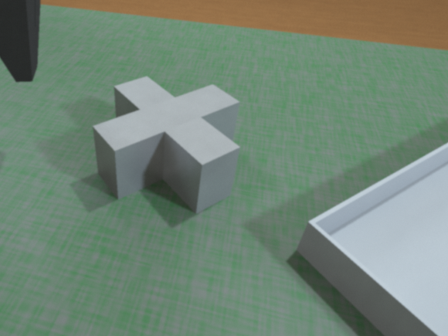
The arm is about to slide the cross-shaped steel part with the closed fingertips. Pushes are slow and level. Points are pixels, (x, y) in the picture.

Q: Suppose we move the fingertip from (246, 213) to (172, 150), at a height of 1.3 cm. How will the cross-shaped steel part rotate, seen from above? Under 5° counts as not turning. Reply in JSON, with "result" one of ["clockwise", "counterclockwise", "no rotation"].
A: {"result": "no rotation"}
